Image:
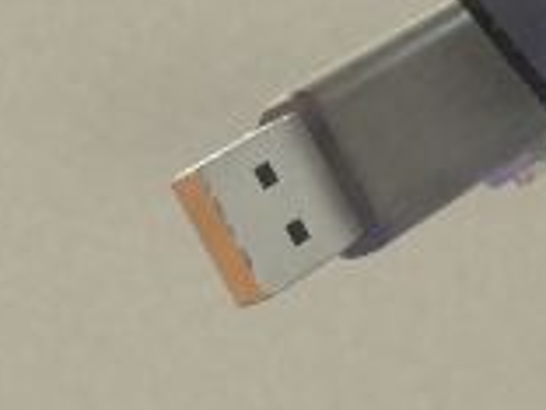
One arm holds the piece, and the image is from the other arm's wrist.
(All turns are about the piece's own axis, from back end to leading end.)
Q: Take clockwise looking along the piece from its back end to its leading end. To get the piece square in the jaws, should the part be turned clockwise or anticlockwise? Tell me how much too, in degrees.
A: 13° clockwise

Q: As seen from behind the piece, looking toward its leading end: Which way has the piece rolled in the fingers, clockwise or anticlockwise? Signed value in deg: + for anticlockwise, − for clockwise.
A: 13

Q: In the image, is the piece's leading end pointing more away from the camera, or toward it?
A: Toward

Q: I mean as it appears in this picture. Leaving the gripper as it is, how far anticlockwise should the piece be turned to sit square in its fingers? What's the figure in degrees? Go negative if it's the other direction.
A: 13

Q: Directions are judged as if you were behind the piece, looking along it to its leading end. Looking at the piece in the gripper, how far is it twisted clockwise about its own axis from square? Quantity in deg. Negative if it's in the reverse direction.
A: -13
